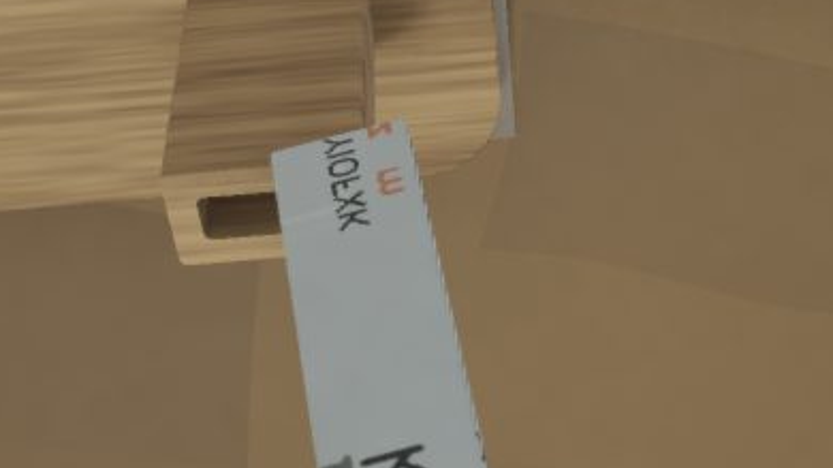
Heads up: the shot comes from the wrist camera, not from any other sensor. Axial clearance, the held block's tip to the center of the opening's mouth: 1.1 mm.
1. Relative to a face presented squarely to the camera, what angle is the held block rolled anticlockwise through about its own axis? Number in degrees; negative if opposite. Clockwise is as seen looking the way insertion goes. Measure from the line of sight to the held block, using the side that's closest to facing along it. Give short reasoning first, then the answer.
Across its tip, its midline runs from [281, 163] to [402, 131]
Square to the camera, that would run from [279, 158] to [403, 136]
So it's rolled about 6° anticlockwise
Answer: 6
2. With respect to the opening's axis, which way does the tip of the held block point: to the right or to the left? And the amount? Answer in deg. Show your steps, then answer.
Tip at [341, 147]
30 mm back along its center line: [382, 356]
If it were straight, that would be at [339, 337]
The difference has a component of 44.5 px to the right
At about 10.73 px/mm, that's 44.5 / 10.73 = 4.1 mm
Its tail end leans asin(4.1 / 30) = 8° that way, so its tip points to the left
Answer: 8° left
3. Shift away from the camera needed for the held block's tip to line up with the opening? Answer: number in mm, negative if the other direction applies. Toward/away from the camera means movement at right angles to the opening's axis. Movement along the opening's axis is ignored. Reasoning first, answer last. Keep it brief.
Tip at [341, 147], opening at [270, 213]
Gap along the axis ≈ 1.1 mm
Pushed straight in, it lands at [341, 141]
Its miss has a component of 76.2 px nearer to the camera
Scale that way ≈ 7.38 px/mm
Offset = 76.2 / 7.38 = 10.3 mm
Answer: 10.3
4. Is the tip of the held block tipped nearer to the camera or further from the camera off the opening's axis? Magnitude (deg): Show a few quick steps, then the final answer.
If it were straight, the held block would be seen about 36° from end-on
It's seen about 42° from end-on
Its tail end leans 42 - 36 = 6° further from the camera, so its tip points nearer to the camera
Answer: 6° nearer
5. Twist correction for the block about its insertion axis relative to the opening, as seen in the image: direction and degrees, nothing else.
clockwise 8°
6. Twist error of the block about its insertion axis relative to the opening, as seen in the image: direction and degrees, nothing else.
counterclockwise 8°
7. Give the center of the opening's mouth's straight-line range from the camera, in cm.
18.4 cm
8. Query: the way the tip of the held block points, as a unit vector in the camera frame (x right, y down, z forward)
[-0.22, -0.74, 0.64]
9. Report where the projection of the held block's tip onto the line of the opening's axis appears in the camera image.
[270, 219]
